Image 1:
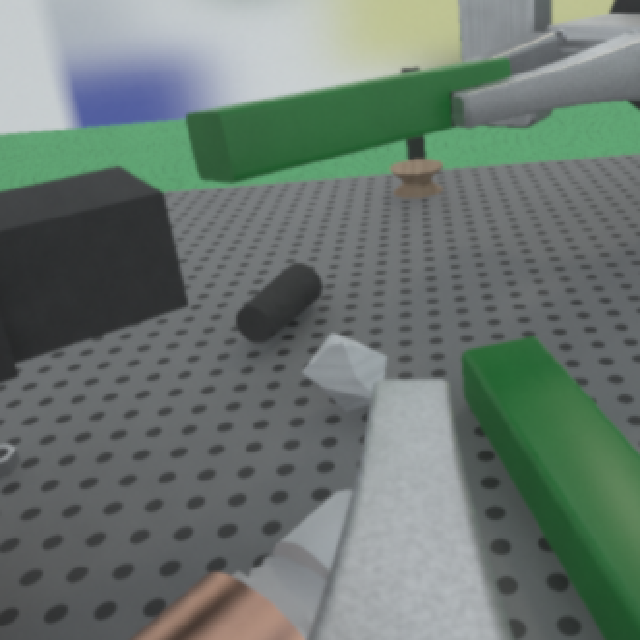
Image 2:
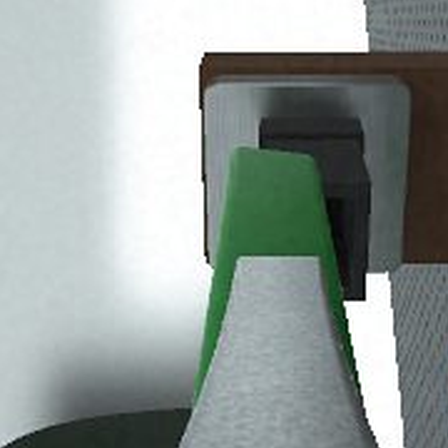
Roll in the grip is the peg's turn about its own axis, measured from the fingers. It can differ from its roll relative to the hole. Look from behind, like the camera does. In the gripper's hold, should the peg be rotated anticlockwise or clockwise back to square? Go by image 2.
It should be rotated anticlockwise by 7 degrees.

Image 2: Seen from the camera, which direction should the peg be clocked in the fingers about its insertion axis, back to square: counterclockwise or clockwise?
counterclockwise

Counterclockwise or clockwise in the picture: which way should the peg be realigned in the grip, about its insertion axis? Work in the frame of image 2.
counterclockwise

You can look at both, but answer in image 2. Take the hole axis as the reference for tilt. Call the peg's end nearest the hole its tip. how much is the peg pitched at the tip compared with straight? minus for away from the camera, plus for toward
-2°

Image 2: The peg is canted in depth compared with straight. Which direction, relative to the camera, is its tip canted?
Away from the camera

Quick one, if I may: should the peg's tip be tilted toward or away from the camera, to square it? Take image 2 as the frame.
Toward

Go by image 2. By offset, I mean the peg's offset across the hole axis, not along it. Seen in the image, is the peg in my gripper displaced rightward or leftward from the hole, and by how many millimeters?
Leftward, 11.1 mm

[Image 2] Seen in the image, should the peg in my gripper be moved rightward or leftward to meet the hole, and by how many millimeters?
Rightward, 11.1 mm

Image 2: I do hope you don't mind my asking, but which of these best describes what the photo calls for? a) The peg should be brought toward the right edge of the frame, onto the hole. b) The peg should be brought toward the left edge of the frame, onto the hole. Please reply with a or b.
a

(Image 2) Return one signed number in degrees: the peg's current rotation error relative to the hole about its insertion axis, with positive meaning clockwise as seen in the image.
7

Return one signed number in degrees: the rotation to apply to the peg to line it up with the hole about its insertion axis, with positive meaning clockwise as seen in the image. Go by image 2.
-7

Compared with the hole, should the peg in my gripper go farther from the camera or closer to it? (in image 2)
It should go farther from the camera.

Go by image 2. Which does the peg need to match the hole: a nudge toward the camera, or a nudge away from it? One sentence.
It needs a nudge away from the camera.

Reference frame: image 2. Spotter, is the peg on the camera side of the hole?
Yes
